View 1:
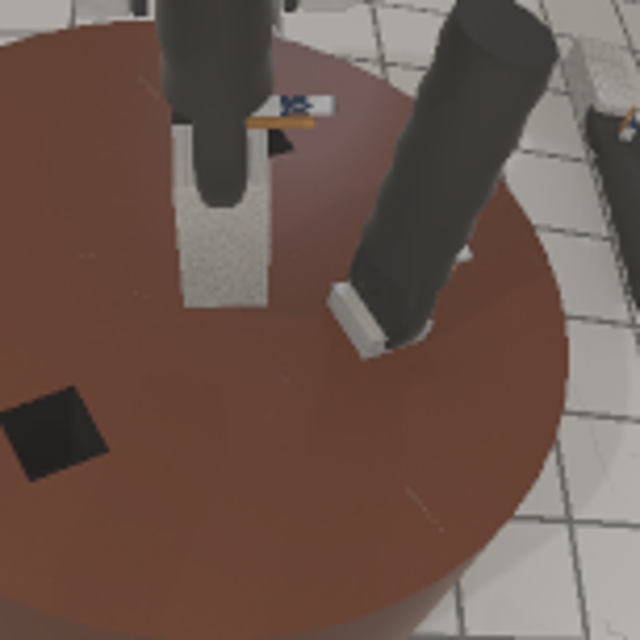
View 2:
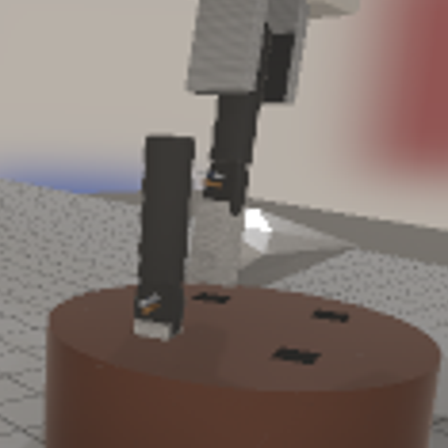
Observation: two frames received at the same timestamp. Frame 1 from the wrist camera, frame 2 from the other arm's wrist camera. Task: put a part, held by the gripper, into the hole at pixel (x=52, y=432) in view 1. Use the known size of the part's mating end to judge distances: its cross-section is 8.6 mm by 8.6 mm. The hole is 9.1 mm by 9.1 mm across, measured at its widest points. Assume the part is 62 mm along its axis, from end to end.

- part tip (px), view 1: [224, 274]
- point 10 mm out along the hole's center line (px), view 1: [53, 381]
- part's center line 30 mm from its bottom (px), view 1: [217, 76]
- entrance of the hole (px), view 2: [212, 298]
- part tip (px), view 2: [210, 283]
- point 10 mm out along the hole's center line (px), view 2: [215, 262]
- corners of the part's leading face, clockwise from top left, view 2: [187, 279], [209, 281], [234, 286], [211, 284]
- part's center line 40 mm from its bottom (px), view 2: [235, 121]
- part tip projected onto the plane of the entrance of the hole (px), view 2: [207, 319]
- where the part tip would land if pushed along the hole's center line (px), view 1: [213, 324]
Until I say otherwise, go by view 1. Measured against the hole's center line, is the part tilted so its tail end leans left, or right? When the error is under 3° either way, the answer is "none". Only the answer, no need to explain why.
left
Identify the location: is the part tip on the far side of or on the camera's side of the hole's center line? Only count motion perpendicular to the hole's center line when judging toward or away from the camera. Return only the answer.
far side
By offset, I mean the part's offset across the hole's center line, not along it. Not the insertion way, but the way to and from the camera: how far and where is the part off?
17 mm too far from the camera
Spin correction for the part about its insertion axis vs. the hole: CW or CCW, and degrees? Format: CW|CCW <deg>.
CCW 26
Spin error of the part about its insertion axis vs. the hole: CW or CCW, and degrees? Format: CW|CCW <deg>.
CW 26
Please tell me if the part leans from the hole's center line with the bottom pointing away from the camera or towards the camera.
away
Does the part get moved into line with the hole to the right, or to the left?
left
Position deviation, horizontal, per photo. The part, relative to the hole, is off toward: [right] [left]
Right
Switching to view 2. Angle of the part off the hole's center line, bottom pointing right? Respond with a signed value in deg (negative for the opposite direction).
-4
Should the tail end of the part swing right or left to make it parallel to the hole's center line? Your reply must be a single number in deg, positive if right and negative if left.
-4
